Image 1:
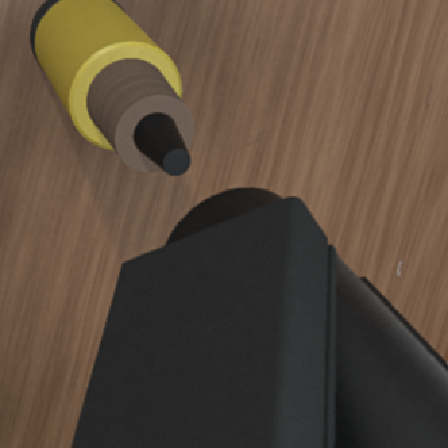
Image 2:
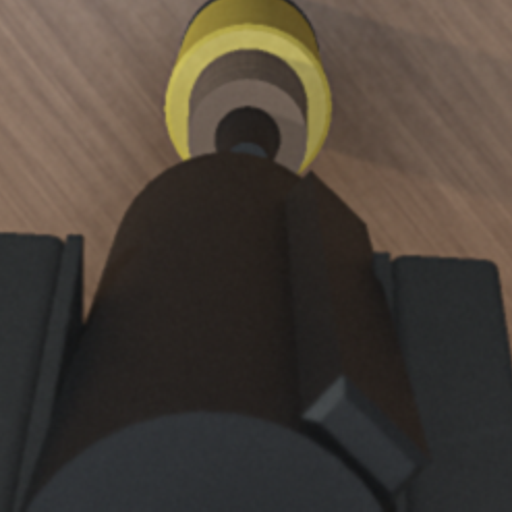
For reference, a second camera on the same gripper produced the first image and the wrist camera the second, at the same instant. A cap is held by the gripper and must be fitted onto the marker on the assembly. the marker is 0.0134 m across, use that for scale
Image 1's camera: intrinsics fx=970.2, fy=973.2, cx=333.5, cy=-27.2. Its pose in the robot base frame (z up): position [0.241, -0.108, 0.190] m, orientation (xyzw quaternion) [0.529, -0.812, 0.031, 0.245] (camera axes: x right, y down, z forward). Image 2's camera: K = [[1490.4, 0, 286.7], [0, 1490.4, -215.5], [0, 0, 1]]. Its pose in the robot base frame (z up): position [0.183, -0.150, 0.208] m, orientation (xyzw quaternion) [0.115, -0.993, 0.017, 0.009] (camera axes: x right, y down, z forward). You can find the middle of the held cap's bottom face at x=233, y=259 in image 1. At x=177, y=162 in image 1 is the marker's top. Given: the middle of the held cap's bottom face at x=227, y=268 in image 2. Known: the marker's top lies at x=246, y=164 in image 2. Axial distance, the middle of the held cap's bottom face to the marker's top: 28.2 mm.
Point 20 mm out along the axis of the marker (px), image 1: x=225, y=225
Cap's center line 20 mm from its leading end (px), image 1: x=305, y=358
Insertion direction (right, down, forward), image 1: [-0.43, -0.21, 0.88]
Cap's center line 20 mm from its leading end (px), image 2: x=221, y=365
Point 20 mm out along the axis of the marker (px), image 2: x=245, y=220
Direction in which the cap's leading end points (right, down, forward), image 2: [-0.02, 0.03, 1.00]
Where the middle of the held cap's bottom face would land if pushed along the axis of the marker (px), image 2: x=233, y=179
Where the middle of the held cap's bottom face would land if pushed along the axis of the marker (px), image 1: x=163, y=163

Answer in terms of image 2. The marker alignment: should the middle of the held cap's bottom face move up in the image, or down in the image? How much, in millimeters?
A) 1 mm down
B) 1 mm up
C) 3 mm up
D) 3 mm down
B

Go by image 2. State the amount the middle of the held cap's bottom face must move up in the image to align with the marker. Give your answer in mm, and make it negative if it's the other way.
1

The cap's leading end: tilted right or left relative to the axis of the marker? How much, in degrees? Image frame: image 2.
0°

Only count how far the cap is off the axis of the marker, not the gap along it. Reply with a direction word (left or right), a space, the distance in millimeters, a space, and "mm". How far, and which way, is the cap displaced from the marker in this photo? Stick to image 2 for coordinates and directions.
left 1 mm

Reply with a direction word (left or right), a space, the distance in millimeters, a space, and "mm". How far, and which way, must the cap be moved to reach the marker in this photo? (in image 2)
right 1 mm

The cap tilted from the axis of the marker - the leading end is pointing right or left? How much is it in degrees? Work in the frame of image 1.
0°
